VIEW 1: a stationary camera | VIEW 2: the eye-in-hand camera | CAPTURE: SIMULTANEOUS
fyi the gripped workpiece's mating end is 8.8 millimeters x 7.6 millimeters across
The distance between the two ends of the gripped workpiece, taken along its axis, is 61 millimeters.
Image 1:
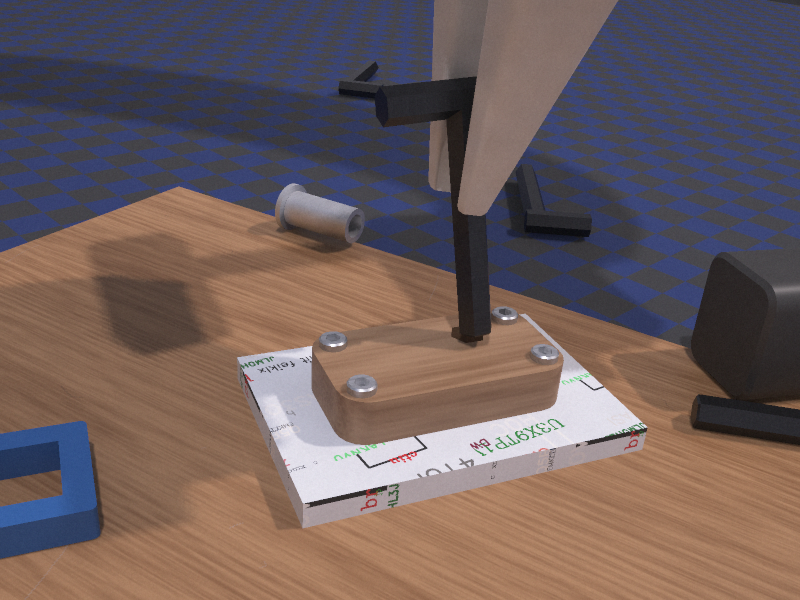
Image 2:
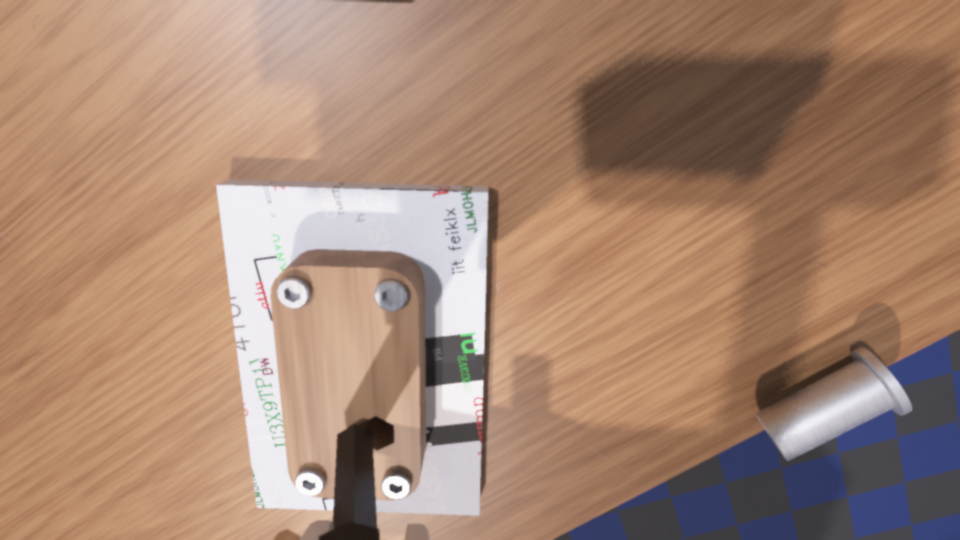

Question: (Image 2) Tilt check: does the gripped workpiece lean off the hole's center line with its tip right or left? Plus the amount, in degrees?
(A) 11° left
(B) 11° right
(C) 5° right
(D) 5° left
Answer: A
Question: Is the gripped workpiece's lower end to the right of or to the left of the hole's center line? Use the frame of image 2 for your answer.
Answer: Left
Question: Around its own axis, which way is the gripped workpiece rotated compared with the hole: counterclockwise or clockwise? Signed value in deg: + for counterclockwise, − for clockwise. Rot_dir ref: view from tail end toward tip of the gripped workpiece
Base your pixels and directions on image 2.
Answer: 0
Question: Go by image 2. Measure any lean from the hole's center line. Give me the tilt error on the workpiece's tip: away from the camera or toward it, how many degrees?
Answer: Away from the camera, 8°
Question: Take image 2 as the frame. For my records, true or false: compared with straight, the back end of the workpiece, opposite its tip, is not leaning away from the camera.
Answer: True
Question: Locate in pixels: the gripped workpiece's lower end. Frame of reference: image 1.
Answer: [475, 332]
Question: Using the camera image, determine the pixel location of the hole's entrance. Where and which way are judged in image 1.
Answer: [467, 333]
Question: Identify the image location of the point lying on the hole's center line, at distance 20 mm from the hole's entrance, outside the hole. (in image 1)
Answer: [475, 262]
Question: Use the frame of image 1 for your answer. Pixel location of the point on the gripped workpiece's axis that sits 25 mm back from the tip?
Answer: [470, 233]
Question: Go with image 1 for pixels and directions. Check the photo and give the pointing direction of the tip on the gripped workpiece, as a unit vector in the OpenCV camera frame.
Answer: [0.08, 0.95, 0.30]
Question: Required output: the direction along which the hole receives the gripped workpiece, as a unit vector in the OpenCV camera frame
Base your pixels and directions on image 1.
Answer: [-0.06, 0.88, 0.47]
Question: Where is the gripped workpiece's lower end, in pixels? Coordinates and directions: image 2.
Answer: [355, 440]
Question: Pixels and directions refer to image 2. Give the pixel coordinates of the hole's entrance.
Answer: [376, 433]
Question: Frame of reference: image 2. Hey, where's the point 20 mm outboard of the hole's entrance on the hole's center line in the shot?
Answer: [357, 493]
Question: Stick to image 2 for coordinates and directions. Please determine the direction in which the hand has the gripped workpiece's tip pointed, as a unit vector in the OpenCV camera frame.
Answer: [-0.20, -0.27, 0.94]
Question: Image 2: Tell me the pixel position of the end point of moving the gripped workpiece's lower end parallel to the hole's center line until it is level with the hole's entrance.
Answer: [358, 432]
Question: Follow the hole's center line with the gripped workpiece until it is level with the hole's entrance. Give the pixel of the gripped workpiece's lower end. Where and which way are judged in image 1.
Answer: [474, 342]
